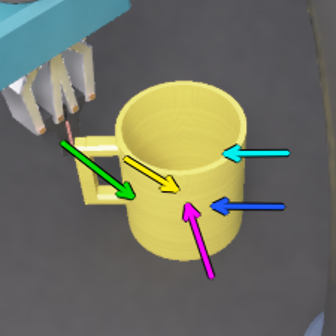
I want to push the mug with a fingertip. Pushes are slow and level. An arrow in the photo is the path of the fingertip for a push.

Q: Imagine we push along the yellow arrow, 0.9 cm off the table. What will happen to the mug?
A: It slides, and turns clockwise by about 10° (seen from above).
